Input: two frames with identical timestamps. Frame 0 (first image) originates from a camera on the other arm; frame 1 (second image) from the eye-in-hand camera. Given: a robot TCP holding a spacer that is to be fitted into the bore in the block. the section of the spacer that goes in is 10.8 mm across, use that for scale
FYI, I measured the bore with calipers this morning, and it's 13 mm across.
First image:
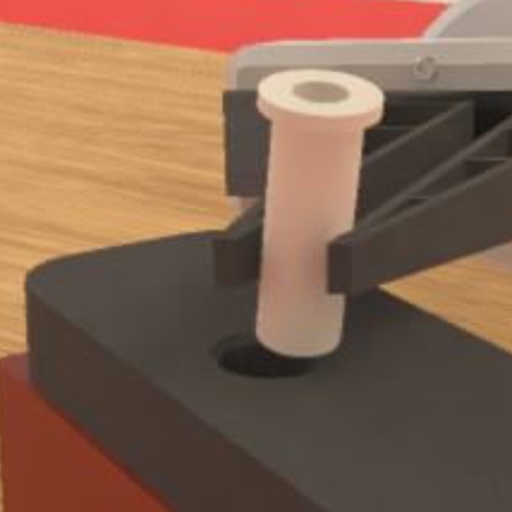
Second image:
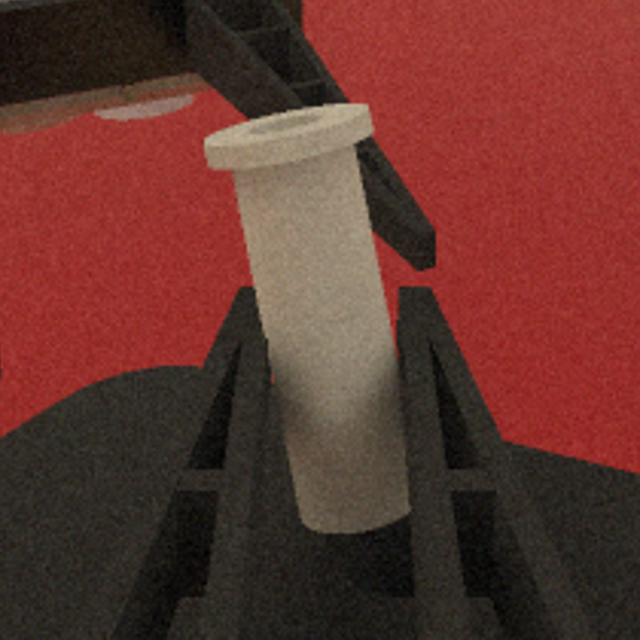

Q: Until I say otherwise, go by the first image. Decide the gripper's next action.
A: Tilt the spacer's rear end 2.9° to the left and 8.4° away from the viewer, pivoting on its tip. Shift the spacer 3.8 mm to the left and 1.7 mm away from the viewer. Then push it straight in.
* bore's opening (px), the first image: [268, 353]
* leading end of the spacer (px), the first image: [298, 334]
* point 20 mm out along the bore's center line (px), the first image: [271, 207]
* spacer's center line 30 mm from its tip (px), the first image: [318, 116]
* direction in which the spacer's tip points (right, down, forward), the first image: [-0.06, 0.87, 0.49]
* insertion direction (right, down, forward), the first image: [-0.01, 0.93, 0.36]
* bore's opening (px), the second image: [414, 538]
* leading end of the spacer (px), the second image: [361, 501]
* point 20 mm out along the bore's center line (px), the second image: [392, 315]
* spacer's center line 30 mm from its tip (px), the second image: [293, 157]
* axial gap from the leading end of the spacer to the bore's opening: 3.6 mm
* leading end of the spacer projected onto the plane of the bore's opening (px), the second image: [365, 540]
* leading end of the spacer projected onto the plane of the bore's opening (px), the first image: [297, 359]
